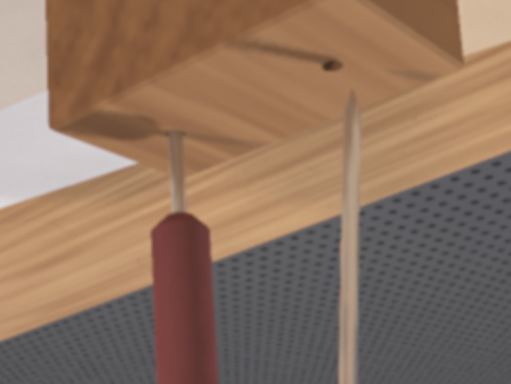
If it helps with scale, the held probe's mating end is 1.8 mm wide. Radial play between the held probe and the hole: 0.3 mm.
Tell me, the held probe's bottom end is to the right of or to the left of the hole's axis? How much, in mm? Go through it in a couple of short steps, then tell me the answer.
Leading end at (352, 89), hole at (332, 66)
Gap along the axis ≈ 2.8 mm
Pushed straight in, it lands at (350, 65)
Its miss has a component of 18.1 px to the right
Scale that way ≈ 9.52 px/mm
Offset = 18.1 / 9.52 = 1.9 mm
Final answer: 1.9 mm right
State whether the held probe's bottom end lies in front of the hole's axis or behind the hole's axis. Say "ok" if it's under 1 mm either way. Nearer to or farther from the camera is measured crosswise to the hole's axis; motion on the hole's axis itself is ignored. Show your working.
Leading end at (352, 89), hole at (332, 66)
Gap along the axis ≈ 2.8 mm
Pushed straight in, it lands at (350, 65)
Its miss has a component of 1.0 px away from the viewer
Scale that way ≈ 4.51 px/mm
Offset = 1.0 / 4.51 = 0.2 mm
Final answer: ok
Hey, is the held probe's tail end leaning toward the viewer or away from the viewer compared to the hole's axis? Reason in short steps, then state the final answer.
If it were straight, the held probe would be seen about 64° from end-on
It's seen about 61° from end-on
Its tail end leans 64 - 61 = 3° toward the viewer, so its leading end points away from the viewer
Final answer: toward
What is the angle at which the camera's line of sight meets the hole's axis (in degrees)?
63
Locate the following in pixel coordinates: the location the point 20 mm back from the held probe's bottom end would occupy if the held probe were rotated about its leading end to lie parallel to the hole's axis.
(367, 271)
